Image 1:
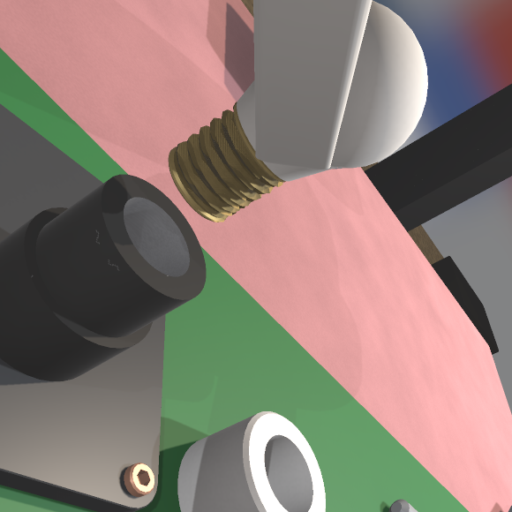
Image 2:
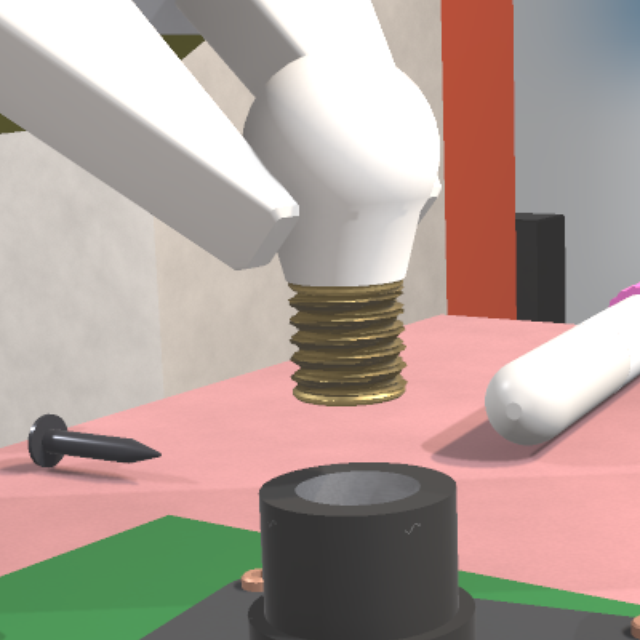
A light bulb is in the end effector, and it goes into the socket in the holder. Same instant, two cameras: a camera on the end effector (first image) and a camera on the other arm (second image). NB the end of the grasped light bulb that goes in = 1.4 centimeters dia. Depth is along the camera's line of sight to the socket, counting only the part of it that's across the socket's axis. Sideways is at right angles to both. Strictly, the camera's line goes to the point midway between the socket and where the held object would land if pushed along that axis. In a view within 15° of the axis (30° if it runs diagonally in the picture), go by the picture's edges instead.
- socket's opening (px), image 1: [158, 236]
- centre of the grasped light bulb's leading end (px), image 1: [197, 186]
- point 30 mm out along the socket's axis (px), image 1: [305, 142]
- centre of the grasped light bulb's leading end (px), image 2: [349, 394]
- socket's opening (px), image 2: [358, 487]
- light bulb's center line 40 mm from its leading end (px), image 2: [337, 50]
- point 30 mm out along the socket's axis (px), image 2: [349, 234]
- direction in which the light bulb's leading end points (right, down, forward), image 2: [0.02, 0.98, 0.21]
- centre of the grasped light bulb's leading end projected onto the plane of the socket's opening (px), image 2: [352, 479]
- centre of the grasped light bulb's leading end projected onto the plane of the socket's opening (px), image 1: [149, 217]
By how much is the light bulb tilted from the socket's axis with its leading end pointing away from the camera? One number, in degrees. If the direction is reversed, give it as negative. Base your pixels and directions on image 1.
0
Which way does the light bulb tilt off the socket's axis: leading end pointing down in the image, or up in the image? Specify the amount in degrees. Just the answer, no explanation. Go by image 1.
0 degrees
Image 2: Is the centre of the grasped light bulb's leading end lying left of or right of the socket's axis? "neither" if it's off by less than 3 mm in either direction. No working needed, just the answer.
neither
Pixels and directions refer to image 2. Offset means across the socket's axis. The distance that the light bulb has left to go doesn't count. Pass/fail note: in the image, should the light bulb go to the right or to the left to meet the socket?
To the right
